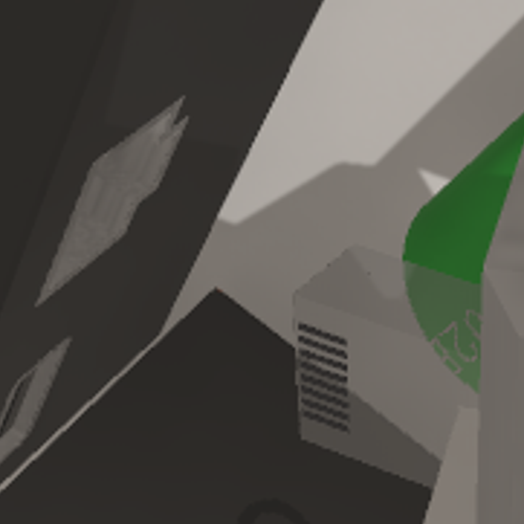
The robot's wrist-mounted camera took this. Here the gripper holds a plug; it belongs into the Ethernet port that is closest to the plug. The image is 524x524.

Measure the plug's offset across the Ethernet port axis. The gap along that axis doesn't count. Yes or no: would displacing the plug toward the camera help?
Yes
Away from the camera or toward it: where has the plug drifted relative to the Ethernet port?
Away from it
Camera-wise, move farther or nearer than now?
Nearer
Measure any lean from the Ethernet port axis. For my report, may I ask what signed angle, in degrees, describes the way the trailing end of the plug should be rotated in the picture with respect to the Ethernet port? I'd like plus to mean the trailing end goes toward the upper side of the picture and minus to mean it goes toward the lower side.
-13.3°
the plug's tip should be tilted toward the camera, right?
yes
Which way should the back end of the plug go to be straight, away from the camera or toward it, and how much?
Away from the camera, 23.9 degrees.
